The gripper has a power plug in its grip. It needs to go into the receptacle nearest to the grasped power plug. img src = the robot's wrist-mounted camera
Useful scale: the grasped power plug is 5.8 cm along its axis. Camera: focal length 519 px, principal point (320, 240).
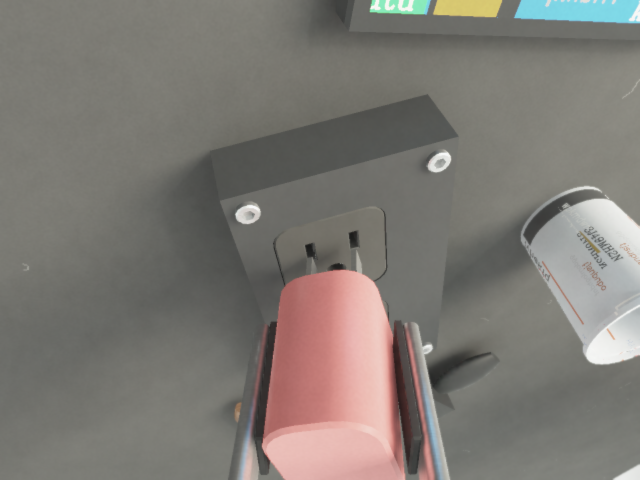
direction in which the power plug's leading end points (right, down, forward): [0.04, -0.67, 0.74]
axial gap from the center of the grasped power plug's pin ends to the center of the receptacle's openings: 4 mm
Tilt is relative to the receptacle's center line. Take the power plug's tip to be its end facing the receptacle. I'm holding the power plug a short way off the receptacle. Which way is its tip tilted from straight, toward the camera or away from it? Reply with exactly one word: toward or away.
away
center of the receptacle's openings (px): (334, 258)
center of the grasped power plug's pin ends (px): (339, 272)
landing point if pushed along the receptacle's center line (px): (335, 262)
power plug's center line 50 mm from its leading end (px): (337, 437)
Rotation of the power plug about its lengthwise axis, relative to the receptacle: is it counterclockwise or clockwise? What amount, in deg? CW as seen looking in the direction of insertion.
counterclockwise, 9.1°
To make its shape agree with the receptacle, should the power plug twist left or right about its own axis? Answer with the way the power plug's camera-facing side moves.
right
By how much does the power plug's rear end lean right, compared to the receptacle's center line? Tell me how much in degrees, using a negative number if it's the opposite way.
-14.9
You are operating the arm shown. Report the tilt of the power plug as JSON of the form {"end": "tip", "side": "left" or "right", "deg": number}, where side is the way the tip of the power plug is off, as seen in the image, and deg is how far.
{"end": "tip", "side": "right", "deg": 14.9}
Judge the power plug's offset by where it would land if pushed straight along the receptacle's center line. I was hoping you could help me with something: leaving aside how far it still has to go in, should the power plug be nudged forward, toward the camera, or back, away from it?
forward
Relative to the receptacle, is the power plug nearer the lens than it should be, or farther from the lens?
Farther
